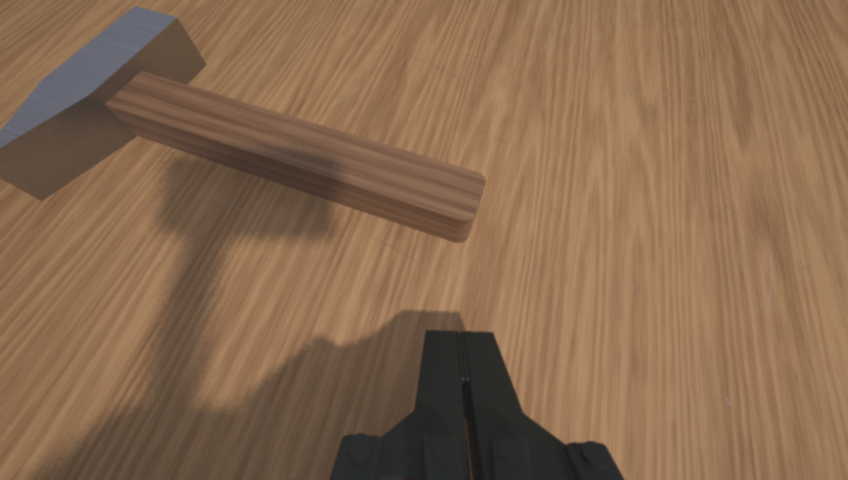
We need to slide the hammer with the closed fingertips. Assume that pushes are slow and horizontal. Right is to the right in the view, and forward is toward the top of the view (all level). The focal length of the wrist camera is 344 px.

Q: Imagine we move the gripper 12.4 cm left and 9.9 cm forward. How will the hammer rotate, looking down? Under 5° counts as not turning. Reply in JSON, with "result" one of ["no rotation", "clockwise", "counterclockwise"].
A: {"result": "counterclockwise"}

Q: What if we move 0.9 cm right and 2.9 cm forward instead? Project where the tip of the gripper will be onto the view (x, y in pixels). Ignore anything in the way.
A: (480, 256)
